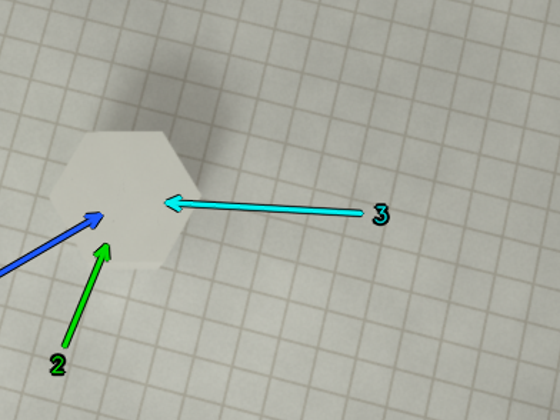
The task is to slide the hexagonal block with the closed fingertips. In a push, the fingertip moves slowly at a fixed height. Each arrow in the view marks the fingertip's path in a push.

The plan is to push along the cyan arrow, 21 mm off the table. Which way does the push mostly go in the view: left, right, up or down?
left

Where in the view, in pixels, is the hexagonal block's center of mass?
(124, 204)

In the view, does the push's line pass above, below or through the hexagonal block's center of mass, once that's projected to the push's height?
Through it

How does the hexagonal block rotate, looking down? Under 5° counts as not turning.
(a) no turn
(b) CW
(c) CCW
a
